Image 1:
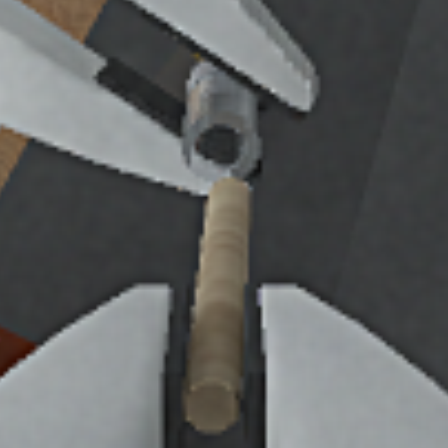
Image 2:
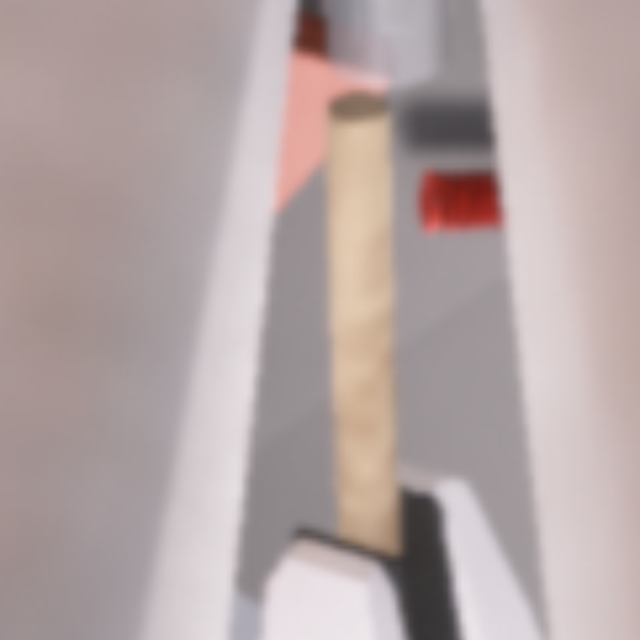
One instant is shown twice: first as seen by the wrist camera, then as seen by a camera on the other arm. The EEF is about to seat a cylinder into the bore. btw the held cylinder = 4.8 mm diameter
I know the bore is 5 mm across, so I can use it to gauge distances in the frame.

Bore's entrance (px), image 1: (221, 147)
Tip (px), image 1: (229, 196)
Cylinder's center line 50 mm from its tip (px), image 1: (211, 406)
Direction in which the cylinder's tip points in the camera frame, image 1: [-0.08, -0.28, 0.96]
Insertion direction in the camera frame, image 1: [-0.10, -0.32, 0.94]
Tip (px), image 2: (356, 105)
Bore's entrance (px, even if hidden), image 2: (389, 52)
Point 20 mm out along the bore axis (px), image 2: (389, 286)
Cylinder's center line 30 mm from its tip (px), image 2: (366, 446)
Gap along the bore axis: 6.2 mm
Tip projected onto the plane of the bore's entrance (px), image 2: (355, 32)
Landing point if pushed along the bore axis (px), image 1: (230, 176)
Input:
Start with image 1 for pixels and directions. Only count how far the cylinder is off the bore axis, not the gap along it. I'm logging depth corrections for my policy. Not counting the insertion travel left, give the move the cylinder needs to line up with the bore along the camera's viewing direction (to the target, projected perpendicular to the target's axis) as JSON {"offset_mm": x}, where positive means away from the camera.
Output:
{"offset_mm": -3.6}
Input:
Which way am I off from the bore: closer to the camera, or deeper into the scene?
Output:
Deeper into the scene.
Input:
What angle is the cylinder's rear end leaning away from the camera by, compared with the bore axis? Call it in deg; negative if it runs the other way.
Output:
-2
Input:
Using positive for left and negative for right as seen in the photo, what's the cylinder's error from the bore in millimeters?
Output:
-1.1 mm
